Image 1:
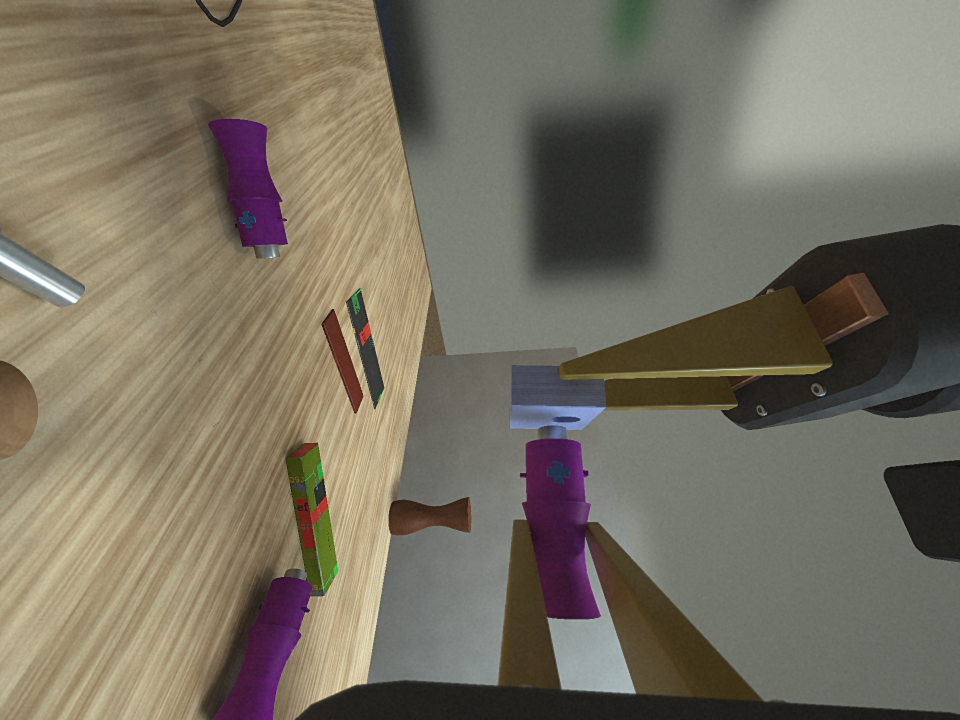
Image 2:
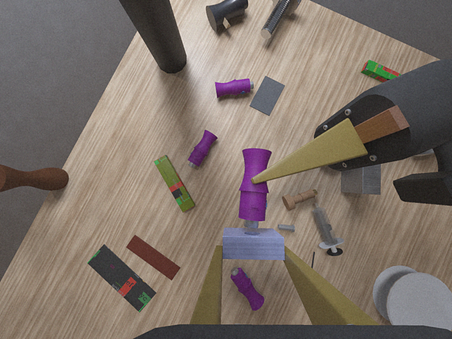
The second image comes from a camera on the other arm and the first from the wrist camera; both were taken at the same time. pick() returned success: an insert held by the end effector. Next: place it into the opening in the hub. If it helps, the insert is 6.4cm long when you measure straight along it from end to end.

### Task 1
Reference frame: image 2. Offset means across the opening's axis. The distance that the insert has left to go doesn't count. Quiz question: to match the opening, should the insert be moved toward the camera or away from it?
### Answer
Toward it

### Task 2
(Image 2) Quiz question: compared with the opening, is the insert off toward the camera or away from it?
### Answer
Away from it

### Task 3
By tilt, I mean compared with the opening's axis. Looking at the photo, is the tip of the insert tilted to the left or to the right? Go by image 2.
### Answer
To the left.
